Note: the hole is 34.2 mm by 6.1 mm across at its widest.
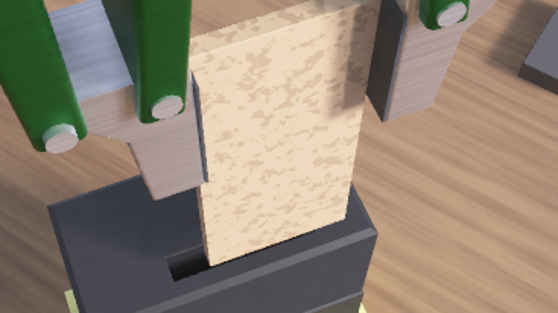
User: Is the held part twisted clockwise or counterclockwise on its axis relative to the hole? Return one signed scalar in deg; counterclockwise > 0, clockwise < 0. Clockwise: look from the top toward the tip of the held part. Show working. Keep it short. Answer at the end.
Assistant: Across its tip, its midline runs from [207, 259] to [341, 212]
Matched to the hole, that would run from [207, 259] to [340, 211]
So it's rolled about 0°
=> 0

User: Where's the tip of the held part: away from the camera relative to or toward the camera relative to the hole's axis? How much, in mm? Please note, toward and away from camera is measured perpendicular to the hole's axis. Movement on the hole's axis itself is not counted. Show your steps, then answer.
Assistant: Tip at [275, 235], hole at [239, 244]
Gap along the axis ≈ 7.3 mm
Pushed straight in, it lands at [274, 249]
Its miss has a component of 3.5 px toward the camera
Scale that way ≈ 4.01 px/mm
Offset = 3.5 / 4.01 = 0.9 mm
=> 0.9 mm toward

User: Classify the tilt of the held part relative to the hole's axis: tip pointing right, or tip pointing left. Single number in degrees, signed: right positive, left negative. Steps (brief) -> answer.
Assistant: Tip at [275, 235]
50 mm back along its center line: [278, 111]
If it were straight, that would be at [281, 114]
The difference has a component of 3.6 px left
At about 5.74 px/mm, that's 3.6 / 5.74 = 0.6 mm
Its top leans asin(0.6 / 50) = 1° that way, so its tip points right
=> 1

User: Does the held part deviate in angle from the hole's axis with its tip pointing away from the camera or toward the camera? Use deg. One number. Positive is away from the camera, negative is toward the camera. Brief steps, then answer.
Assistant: Tip at [275, 235]
50 mm back along its center line: [278, 111]
If it were straight, that would be at [281, 114]
The difference has a component of 3.5 px away from the camera
At about 4.82 px/mm, that's 3.5 / 4.82 = 0.7 mm
Its top leans asin(0.7 / 50) = 1° that way, so its tip points toward the camera
=> -1

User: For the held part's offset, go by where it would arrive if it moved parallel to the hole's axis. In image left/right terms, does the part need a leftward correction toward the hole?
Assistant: Yes

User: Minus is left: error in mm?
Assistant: 7.9 mm

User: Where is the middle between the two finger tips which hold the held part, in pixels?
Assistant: [278, 114]

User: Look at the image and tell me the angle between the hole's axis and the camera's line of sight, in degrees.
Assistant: 24
